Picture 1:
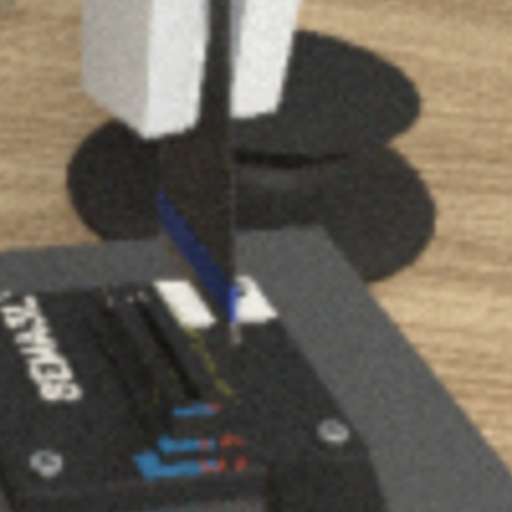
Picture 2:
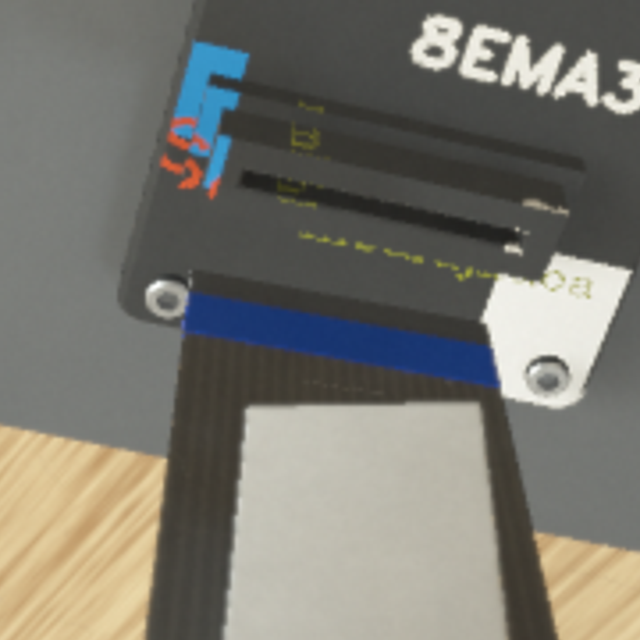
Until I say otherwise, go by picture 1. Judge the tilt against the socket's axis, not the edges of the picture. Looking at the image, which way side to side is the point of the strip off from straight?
Right
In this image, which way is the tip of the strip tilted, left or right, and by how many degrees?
Right, 9 degrees
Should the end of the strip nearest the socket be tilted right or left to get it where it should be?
left
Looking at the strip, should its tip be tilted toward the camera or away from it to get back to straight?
toward
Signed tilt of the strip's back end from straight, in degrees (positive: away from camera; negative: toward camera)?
-4°
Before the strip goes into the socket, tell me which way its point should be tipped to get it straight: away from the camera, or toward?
Toward
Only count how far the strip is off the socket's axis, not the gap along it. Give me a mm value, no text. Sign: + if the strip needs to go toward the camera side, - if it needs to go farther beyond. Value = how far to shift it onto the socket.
-2.4
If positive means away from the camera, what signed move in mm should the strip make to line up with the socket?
+2.4 mm
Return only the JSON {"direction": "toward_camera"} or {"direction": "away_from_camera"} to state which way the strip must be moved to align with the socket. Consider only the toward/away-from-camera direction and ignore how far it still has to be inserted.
{"direction": "away_from_camera"}
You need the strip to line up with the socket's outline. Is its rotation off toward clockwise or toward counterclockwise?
It's off toward counterclockwise.
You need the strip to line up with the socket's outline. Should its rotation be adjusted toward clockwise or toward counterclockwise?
It should be adjusted toward clockwise.
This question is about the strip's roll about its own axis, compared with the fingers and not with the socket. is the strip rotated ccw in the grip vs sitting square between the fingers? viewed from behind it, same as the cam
no
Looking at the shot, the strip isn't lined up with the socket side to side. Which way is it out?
Right
